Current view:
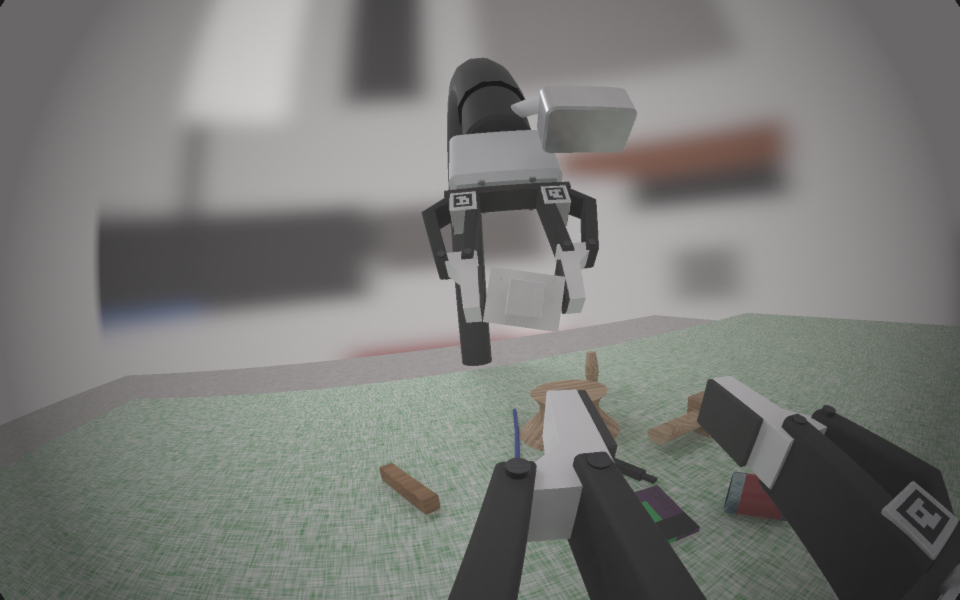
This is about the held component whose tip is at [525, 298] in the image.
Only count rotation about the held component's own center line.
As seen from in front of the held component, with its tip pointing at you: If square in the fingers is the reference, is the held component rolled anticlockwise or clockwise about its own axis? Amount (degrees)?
12.7° clockwise
